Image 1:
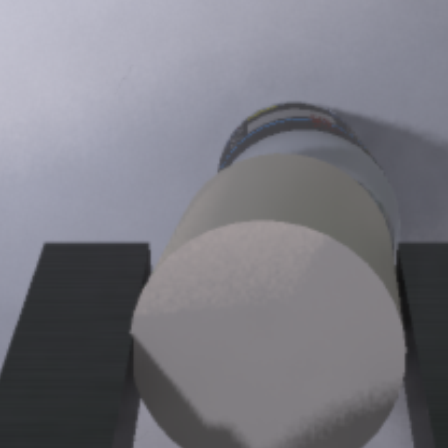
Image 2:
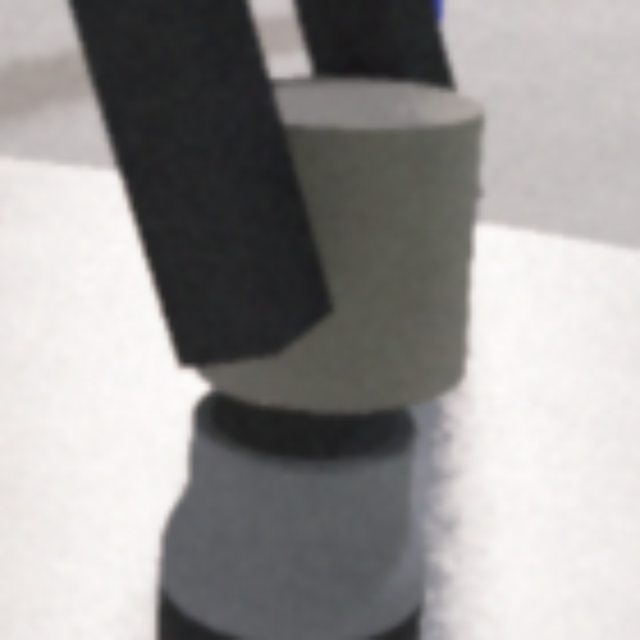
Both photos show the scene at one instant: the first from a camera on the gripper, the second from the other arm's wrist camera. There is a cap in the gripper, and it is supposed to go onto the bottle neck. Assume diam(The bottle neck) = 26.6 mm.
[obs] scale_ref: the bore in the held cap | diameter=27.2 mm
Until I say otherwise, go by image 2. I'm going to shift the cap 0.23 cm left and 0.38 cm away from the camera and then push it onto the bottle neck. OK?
No. That move goes the wrong way. Swing the cap's rear end 3 deg right and 7 deg toward the camera, pivoting on its leading end. Shift the cap 0.23 cm left and 0.38 cm toward the camera. Then push it straight on.
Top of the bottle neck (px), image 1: [310, 255]
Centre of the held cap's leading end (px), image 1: [283, 258]
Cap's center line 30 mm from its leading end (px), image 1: [267, 348]
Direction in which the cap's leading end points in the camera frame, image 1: [0.07, -0.18, 0.98]
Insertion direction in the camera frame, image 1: [-0.02, -0.09, 1.00]
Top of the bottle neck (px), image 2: [304, 416]
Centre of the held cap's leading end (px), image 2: [328, 366]
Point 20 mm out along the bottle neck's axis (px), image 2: [318, 255]
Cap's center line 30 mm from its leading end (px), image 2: [339, 112]
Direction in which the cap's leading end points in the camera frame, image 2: [-0.07, 0.87, 0.49]
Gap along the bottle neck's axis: 0.48 cm
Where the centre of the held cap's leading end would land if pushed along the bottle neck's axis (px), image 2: [325, 403]
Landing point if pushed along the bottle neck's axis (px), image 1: [282, 250]
